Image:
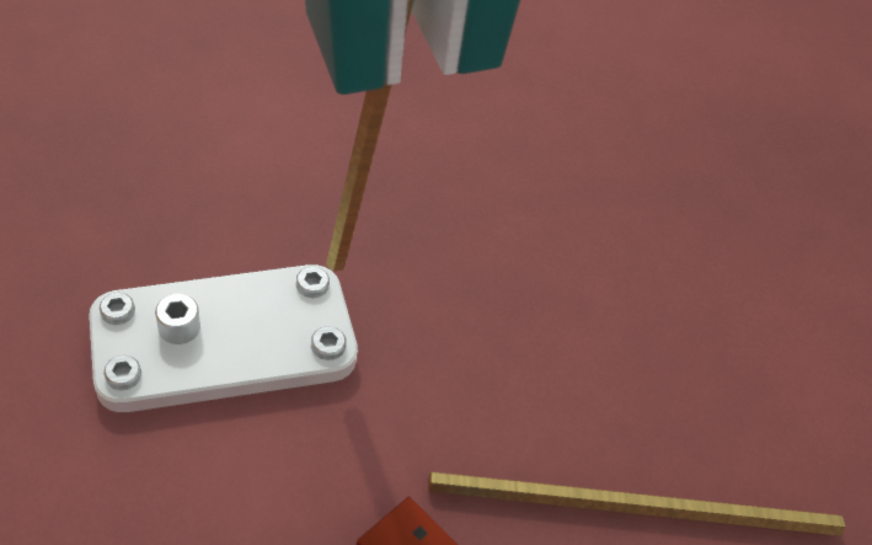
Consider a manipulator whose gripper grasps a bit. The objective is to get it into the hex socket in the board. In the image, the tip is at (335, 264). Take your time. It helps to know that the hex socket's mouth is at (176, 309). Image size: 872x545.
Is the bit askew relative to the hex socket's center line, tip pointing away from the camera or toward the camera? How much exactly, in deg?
Toward, 1°
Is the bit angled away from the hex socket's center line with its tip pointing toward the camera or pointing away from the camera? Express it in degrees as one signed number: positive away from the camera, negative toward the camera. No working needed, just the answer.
-1
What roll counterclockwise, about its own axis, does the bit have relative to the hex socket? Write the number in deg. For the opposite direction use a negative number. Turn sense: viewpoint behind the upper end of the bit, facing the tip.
2
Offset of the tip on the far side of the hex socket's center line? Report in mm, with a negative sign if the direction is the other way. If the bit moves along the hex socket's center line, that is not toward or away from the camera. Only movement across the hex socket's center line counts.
3
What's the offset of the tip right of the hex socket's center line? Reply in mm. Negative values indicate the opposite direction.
29
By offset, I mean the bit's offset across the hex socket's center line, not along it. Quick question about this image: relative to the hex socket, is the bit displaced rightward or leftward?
It's displaced rightward.
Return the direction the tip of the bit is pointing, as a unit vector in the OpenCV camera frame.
[-0.11, 0.60, 0.79]
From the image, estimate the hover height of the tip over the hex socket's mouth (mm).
9 mm
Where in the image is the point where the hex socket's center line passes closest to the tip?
(172, 279)
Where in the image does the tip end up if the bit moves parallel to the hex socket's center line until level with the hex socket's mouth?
(332, 295)
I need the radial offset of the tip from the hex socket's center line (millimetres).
29 mm
